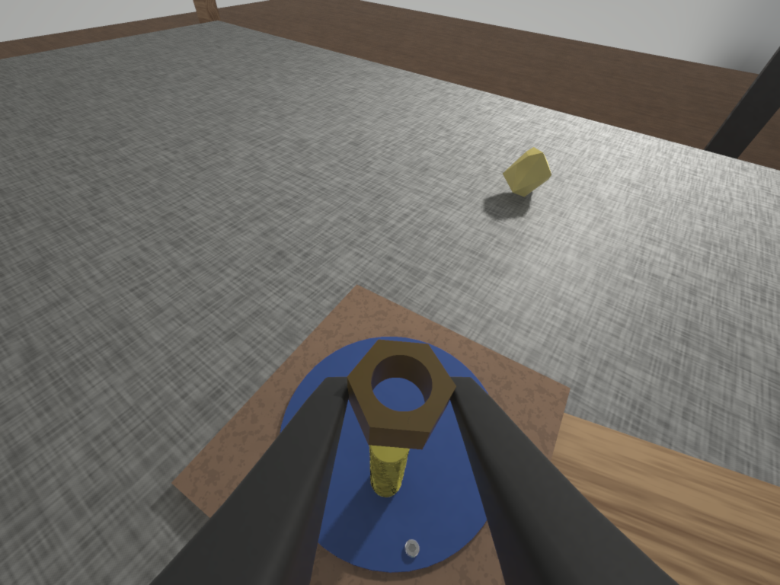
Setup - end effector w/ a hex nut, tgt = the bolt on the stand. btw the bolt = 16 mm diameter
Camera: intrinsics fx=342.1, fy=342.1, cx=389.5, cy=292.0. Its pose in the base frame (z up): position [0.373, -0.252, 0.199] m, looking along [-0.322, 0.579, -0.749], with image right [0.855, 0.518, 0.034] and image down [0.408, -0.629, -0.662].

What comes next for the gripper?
Swing the hex nut's top 2.2° left, pivoting on its lower end. Shift the hex nut 1.0 mm left. Then push it straight on.
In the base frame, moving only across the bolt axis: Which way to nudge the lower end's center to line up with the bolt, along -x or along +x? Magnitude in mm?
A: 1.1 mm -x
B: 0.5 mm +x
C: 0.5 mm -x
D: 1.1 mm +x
A
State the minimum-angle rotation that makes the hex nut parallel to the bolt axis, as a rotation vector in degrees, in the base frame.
[1, -2, 0]
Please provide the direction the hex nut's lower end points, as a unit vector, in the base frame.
[-0.03, -0.02, -1.00]
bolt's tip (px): (389, 441)
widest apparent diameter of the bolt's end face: 40 px
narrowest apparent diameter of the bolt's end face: 38 px
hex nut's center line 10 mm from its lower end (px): (400, 387)
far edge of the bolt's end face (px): (392, 422)
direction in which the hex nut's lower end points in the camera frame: [-0.07, 0.66, 0.74]
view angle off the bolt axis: 18.0°
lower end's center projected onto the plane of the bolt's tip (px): (392, 442)
